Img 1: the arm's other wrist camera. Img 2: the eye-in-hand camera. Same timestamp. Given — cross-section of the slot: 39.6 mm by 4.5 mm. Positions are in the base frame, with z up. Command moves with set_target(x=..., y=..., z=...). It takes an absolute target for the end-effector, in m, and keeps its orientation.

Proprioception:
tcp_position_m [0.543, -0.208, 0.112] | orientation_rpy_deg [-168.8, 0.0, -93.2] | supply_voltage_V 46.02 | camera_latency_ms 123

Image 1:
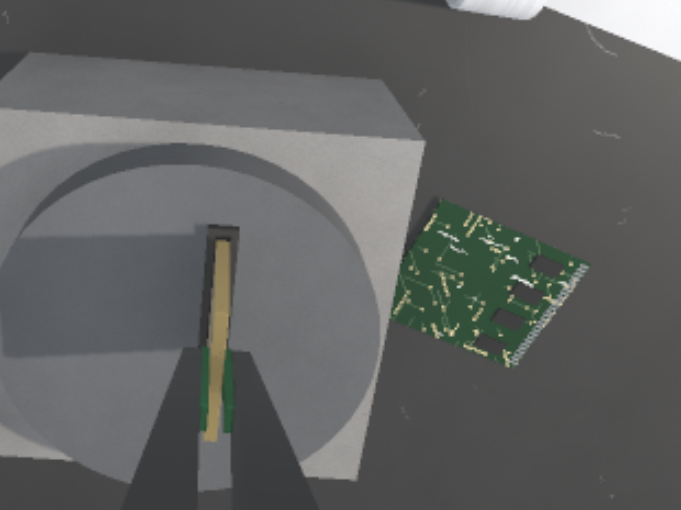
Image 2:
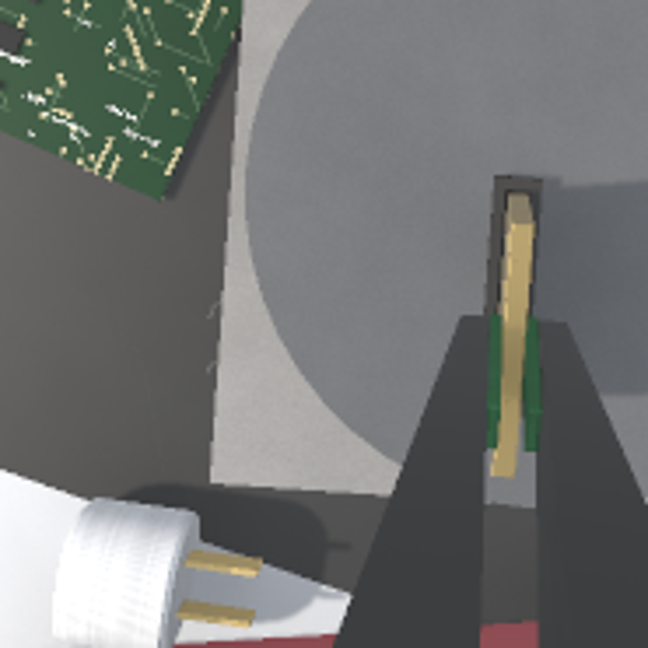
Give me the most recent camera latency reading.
123 ms
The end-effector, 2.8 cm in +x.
set_target(x=0.571, y=-0.208, z=0.112)
